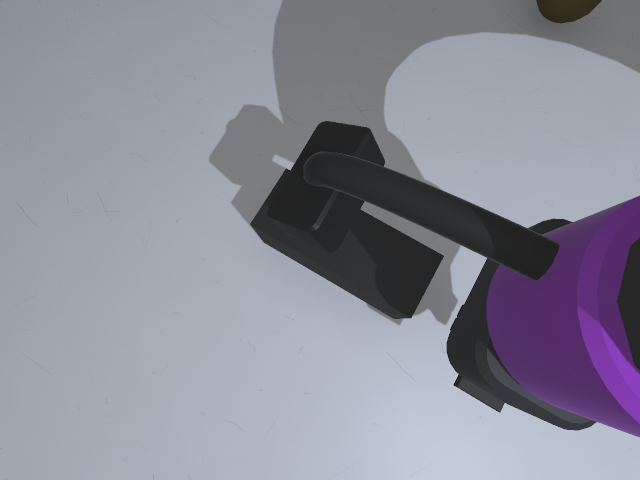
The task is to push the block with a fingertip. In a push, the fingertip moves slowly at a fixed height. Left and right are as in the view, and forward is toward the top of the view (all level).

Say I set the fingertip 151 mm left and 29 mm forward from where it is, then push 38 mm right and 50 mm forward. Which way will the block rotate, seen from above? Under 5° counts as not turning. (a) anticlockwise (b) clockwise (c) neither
b
